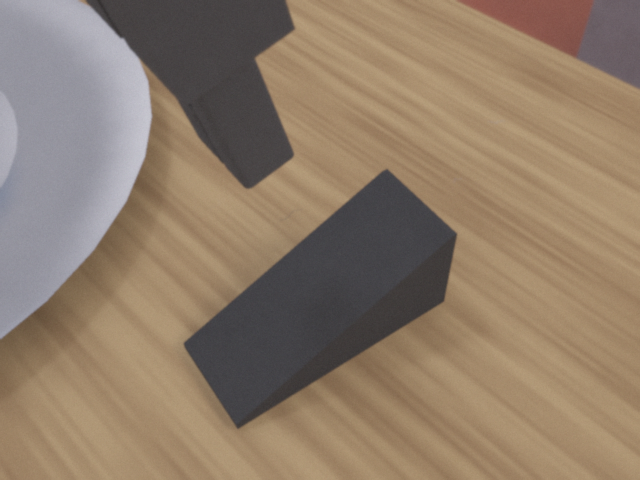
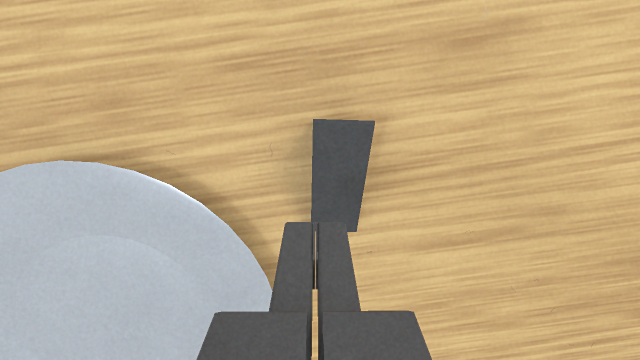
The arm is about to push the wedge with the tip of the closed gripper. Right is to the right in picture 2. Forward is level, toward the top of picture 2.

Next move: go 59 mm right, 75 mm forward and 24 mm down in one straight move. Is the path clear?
Yes
